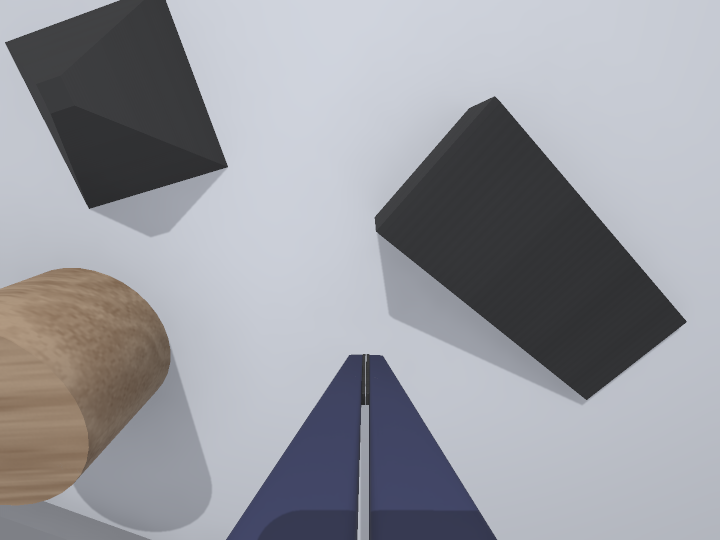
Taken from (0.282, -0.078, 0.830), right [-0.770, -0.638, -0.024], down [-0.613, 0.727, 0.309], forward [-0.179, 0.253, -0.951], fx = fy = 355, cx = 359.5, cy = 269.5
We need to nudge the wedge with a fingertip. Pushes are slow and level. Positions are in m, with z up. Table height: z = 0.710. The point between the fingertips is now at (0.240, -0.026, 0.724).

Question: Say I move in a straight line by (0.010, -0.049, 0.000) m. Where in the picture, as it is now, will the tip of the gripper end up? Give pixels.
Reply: (445, 232)

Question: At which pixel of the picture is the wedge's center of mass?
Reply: (514, 250)

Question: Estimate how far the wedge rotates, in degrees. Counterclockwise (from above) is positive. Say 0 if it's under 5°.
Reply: -15

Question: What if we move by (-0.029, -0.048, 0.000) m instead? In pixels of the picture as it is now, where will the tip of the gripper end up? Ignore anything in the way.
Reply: (530, 310)

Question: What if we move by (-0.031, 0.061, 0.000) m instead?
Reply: (328, 503)

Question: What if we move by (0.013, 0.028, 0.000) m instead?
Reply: (287, 391)

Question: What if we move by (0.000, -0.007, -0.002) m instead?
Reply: (378, 341)

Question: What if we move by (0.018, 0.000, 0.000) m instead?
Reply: (325, 328)
